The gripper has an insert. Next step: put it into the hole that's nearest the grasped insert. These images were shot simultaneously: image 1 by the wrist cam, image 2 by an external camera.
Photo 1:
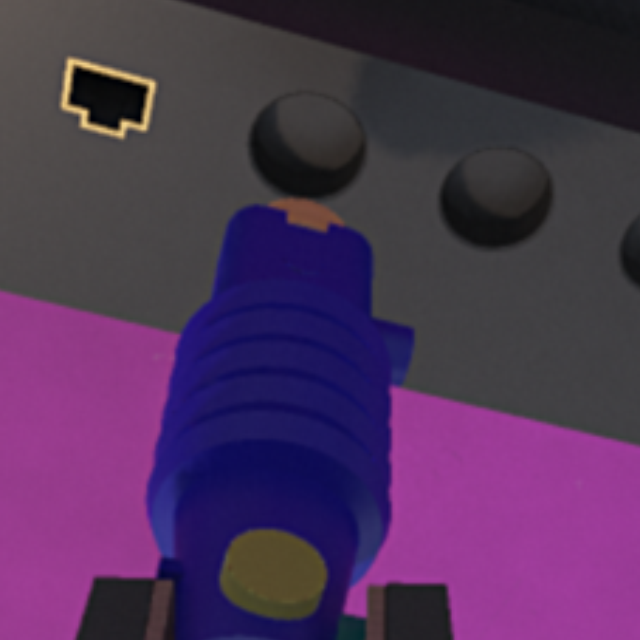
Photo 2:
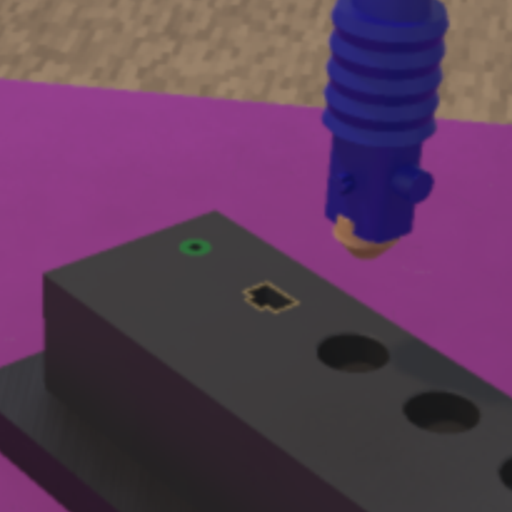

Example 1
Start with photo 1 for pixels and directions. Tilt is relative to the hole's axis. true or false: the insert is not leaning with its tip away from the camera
false

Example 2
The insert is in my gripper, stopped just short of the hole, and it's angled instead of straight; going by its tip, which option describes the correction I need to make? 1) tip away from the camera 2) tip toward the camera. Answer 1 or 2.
2

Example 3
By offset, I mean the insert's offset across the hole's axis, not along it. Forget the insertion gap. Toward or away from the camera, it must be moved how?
Away from the camera
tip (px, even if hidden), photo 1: (297, 233)
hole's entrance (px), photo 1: (307, 149)
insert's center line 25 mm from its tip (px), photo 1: (288, 327)
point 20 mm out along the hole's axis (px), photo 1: (301, 215)
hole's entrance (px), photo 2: (353, 351)
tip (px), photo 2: (364, 252)
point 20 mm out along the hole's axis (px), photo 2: (358, 284)
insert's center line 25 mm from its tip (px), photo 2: (374, 162)
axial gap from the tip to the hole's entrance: 28 mm
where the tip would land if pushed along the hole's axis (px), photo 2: (357, 348)
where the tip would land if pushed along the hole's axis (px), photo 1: (307, 138)

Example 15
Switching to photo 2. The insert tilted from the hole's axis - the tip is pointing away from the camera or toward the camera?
toward
